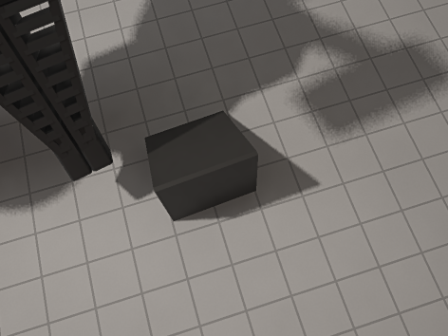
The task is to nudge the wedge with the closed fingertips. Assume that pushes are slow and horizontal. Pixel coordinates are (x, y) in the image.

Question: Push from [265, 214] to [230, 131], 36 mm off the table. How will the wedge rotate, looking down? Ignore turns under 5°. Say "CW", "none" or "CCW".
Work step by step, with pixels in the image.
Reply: In the image, it goes mostly up.
The center of mass is at [200, 164]. Projected to the push's height, it's at [195, 145].
The push's line passes right of the center of mass.
Pushing up, right of the center of mass, turns it counterclockwise.
Answer: CCW
